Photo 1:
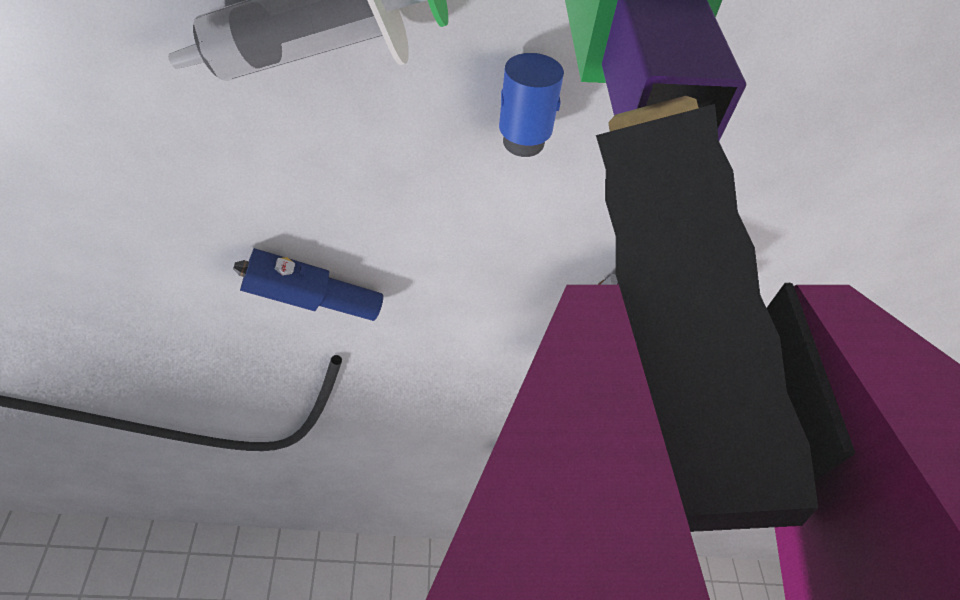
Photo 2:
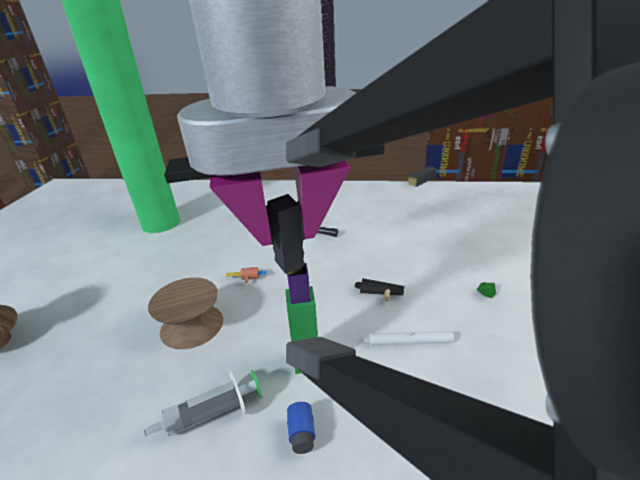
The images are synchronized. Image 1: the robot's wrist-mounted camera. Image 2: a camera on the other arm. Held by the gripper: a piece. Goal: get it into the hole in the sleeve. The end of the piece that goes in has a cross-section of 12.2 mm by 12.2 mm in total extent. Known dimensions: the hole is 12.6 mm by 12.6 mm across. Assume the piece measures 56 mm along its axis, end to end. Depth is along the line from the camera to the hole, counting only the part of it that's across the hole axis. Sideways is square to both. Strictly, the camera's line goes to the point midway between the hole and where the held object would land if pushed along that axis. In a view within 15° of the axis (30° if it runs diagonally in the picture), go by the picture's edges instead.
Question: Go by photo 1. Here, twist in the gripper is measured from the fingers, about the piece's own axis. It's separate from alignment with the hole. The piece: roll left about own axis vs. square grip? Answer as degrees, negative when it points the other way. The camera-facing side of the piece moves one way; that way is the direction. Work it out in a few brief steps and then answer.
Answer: Across its leading end, its midline runs from [620, 137] to [687, 119]
Square in the fingers, that would run from [620, 128] to [686, 128]
So it's rolled about 21° left
So: +21
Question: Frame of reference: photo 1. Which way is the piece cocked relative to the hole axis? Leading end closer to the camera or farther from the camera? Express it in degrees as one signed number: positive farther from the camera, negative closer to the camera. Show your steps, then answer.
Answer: Leading end at [653, 128]
50 mm back along its center line: [721, 461]
If it were straight, that would be at [746, 441]
The difference has a component of 20.0 px farther from the camera
At about 3.33 px/mm, that's 20.0 / 3.33 = 6.0 mm
Its rear end leans asin(6.0 / 50) = 7° that way, so its leading end points closer to the camera
So: -7
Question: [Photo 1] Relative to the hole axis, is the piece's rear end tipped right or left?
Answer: left
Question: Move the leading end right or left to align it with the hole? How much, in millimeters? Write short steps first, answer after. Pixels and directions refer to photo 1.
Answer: Leading end at [653, 128], hole at [681, 120]
Gap along the axis ≈ 2.0 mm
Pushed straight in, it lands at [650, 120]
Its miss has a component of 28.8 px left
Scale that way ≈ 6.97 px/mm
Offset = 28.8 / 6.97 = 4.1 mm
So: right, 4.1 mm
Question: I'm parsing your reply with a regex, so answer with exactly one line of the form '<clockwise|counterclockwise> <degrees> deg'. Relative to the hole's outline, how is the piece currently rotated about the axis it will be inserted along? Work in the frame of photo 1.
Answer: counterclockwise 24 deg
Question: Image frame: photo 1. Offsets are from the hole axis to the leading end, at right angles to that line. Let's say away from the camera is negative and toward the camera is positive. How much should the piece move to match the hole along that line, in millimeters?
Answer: -2.4 mm
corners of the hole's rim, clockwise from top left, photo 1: [653, 83], [737, 86], [705, 153], [630, 151]
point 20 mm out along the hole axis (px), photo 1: [713, 214]
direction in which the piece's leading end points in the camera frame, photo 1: [-0.01, -0.88, 0.47]
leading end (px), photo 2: [290, 268]
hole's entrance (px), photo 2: [297, 269]
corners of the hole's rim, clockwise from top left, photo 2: [287, 265], [305, 263], [306, 274], [288, 276]
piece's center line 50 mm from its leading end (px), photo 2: [284, 211]
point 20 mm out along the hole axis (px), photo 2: [294, 246]
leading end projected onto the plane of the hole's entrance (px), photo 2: [290, 270]
